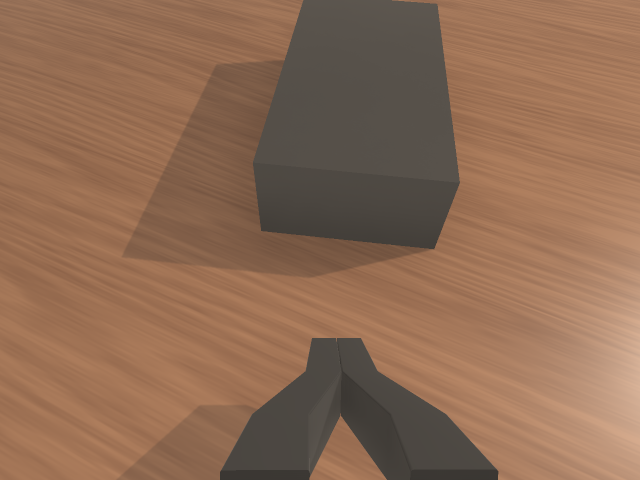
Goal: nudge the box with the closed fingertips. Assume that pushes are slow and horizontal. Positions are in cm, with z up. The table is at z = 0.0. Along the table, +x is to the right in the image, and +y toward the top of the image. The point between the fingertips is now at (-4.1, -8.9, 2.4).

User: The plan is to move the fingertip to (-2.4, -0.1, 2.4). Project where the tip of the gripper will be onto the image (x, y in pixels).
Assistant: (368, 178)

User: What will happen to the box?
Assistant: It slides along with almost no turn.

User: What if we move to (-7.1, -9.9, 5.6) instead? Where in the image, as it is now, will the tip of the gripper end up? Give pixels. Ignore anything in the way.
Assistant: (234, 343)
